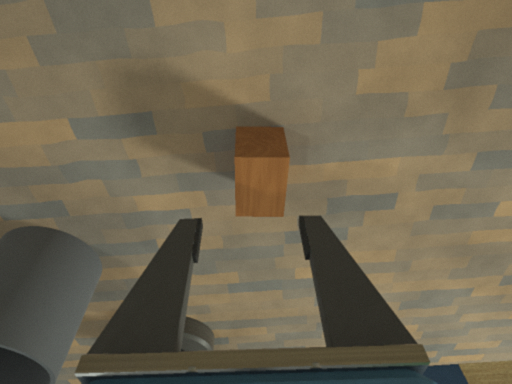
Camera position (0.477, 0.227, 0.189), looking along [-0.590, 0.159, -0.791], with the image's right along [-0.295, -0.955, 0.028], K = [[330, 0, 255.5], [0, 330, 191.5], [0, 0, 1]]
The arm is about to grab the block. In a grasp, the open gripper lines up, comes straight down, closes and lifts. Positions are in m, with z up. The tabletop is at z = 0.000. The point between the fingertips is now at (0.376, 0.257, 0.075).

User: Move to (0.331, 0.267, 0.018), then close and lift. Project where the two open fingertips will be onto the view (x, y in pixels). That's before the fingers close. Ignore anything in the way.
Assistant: (223, 215) and (288, 213)

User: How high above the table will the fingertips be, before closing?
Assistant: 0.018 m

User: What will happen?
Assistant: The fingers miss it, and close on air.
